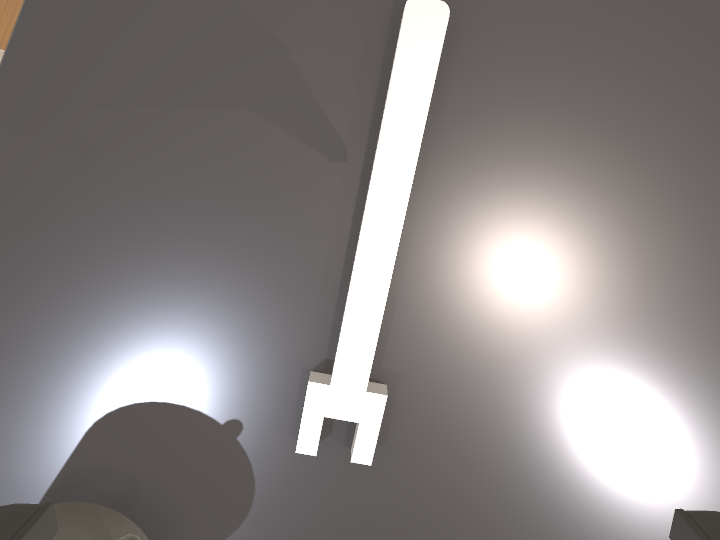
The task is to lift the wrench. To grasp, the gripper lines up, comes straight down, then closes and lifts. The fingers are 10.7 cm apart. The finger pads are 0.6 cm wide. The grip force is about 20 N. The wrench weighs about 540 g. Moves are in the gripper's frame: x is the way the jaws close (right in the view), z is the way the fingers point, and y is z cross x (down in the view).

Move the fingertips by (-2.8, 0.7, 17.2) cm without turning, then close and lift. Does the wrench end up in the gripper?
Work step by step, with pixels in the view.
Open fingertips: (209, 277) and (412, 278)
Their height above the table: 1.0 cm
Way in: clear.
The fingers overlap it by 0.2 cm from their tips.
Width at the pads: 2.0 cm
Once gripped, the pads press on it about 5° from head-on.
Weight: about 540 g
Center of mass: (370, 277), 0.1 cm horizontally from the middle of where it's gripped
The pads can hold that.
Answer: Yes
